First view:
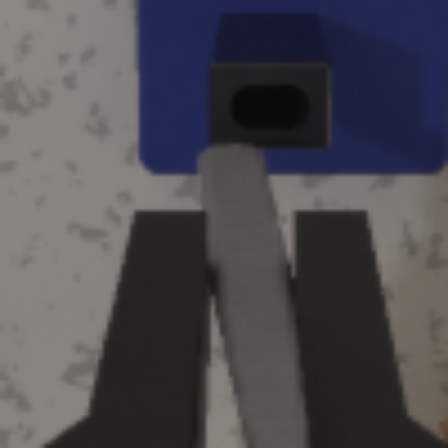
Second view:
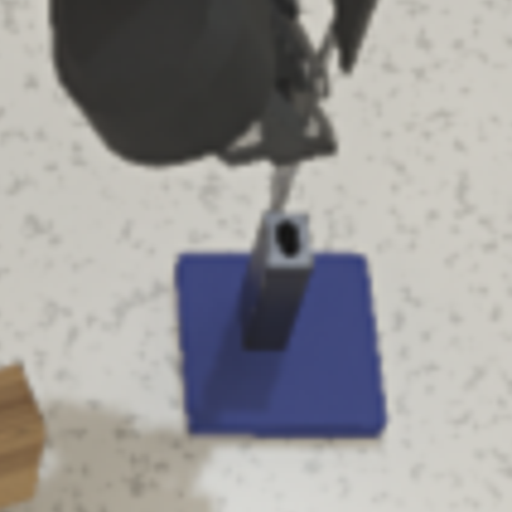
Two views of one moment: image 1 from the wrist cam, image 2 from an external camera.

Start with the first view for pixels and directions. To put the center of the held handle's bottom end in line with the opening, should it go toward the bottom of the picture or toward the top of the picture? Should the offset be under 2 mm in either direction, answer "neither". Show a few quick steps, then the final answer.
Leading end at [230, 152], opening at [269, 107]
Gap along the axis ≈ 8.1 mm
Pushed straight in, it lands at [231, 137]
Its miss has a component of 30.5 px toward the bottom of the picture
Scale that way ≈ 7.38 px/mm
Offset = 30.5 / 7.38 = 4.1 mm
So: Up
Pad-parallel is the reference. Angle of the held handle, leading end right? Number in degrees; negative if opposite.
-4
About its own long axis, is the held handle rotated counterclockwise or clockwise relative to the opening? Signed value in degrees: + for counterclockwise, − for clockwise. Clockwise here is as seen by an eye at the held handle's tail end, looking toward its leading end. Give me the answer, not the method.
1
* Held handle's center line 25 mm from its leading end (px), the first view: [239, 208]
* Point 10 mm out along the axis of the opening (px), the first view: [270, 124]
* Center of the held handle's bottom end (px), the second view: [274, 204]
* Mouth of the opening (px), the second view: [288, 238]
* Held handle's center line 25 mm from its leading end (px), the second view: [290, 157]
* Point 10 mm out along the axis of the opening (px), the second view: [294, 218]
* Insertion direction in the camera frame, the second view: [-0.02, 0.56, 0.83]
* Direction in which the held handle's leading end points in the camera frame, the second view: [-0.02, 0.50, 0.86]
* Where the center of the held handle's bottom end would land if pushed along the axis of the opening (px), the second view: [269, 220]
